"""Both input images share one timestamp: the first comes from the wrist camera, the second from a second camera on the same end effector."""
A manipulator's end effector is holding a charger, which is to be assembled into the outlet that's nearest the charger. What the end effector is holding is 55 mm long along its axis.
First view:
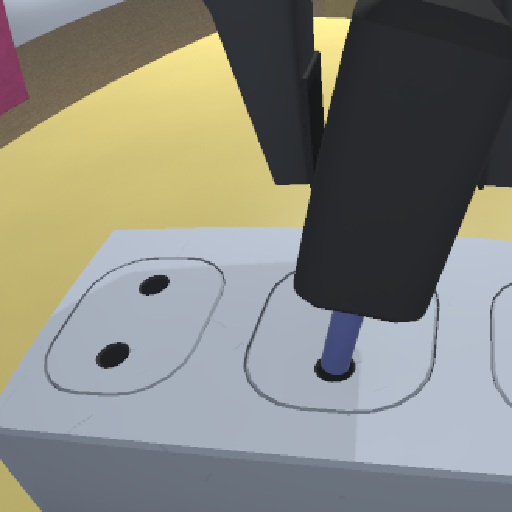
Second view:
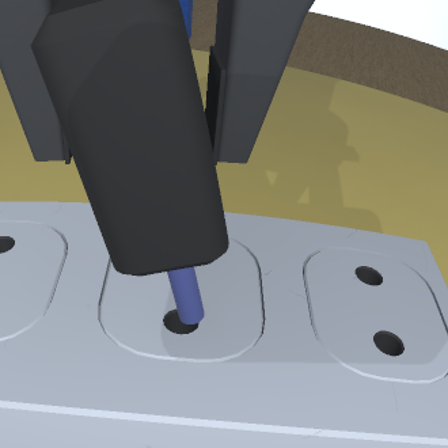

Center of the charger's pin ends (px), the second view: (189, 281)

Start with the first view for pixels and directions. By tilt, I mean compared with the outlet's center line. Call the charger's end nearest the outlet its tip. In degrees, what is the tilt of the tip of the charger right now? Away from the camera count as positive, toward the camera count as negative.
+2°

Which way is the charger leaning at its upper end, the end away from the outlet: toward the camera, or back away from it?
Toward the camera
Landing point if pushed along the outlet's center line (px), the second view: (189, 284)

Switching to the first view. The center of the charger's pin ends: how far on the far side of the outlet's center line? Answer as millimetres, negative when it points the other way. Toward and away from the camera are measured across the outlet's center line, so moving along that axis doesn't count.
-0.2

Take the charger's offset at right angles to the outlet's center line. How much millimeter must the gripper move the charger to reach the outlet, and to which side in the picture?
1.0 mm to the right
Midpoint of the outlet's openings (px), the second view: (183, 285)
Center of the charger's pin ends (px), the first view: (338, 324)

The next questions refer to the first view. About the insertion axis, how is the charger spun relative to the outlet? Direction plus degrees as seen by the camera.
CCW 6°

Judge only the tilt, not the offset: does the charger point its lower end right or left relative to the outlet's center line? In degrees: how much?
Left, 14°

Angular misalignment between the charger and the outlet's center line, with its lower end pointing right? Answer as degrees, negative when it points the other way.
-14

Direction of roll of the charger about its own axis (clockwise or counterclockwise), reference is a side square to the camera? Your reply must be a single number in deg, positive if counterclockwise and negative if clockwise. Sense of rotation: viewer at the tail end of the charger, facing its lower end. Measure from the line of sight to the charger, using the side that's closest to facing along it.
6
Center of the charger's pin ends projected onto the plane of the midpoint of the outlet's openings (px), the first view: (338, 327)
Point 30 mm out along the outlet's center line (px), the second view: (195, 137)
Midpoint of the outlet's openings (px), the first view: (345, 326)
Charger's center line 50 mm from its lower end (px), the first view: (428, 17)
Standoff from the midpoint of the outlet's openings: 0.6 mm
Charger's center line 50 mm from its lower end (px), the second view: (116, 13)
